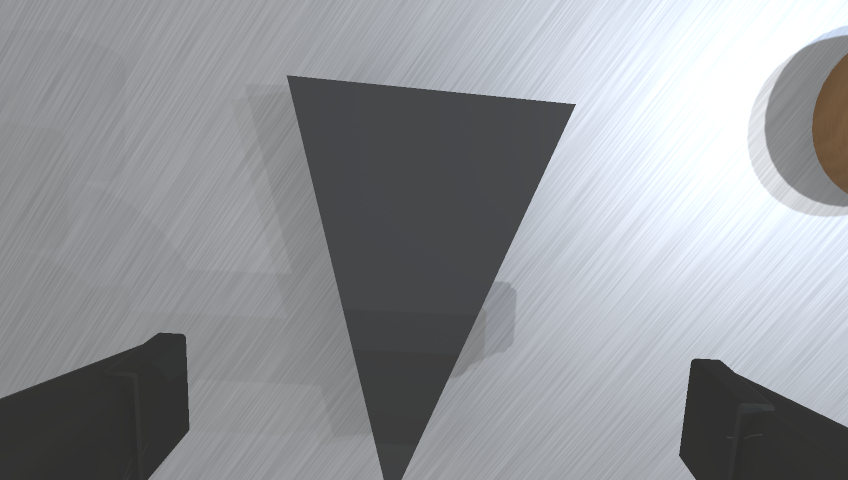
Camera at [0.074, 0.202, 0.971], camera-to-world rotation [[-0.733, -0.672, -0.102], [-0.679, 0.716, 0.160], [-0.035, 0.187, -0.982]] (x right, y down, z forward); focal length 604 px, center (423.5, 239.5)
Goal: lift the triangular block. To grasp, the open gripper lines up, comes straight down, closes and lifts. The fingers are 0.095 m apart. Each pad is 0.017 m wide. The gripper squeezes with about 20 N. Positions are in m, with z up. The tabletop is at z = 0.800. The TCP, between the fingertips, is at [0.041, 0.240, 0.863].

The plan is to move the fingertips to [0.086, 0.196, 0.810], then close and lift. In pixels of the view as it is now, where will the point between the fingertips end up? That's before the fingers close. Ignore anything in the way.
[430, 77]

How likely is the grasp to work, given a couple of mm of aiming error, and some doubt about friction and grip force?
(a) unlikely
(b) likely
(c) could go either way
b
